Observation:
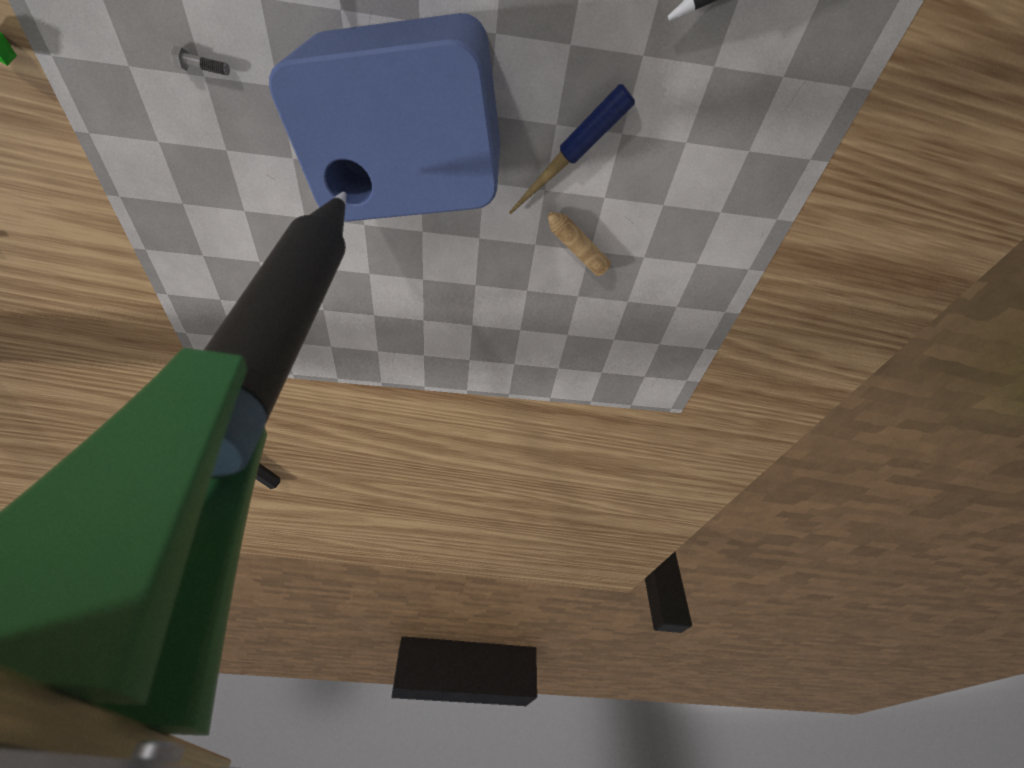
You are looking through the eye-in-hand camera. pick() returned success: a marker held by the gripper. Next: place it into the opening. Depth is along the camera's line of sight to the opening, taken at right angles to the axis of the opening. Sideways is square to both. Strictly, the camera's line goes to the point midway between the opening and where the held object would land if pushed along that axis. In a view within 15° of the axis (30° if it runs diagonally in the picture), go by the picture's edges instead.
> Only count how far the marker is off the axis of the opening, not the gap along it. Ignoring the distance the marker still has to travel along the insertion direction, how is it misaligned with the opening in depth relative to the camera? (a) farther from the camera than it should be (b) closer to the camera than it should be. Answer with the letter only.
b
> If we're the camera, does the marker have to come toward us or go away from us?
away from us
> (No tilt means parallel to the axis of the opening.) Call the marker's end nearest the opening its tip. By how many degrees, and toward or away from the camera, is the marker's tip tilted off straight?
3 degrees, away from the camera.
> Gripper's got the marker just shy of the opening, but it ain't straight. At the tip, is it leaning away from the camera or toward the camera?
Away
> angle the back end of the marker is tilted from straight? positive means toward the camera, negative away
+3°
